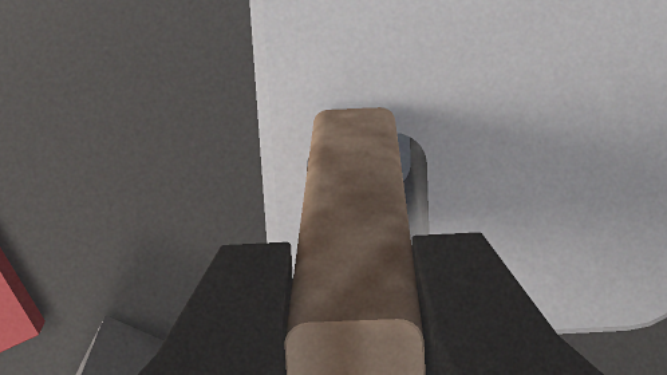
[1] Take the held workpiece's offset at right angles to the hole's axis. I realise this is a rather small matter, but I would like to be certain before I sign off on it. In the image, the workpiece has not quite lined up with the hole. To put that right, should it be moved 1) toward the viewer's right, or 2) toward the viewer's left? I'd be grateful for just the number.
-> 1

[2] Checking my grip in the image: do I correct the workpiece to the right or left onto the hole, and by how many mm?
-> Right, 1.0 mm

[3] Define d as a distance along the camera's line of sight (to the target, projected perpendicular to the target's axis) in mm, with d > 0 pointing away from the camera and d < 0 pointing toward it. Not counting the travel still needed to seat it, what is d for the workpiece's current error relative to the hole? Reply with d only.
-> -6.0

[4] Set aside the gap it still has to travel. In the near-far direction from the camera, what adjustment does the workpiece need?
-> Move it farther from the camera.

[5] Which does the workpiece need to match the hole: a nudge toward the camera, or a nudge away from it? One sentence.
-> It needs a nudge away from the camera.

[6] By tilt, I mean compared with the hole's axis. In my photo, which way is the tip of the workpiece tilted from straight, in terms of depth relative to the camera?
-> Away from the camera

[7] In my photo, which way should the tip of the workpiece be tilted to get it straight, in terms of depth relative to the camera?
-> Toward the camera
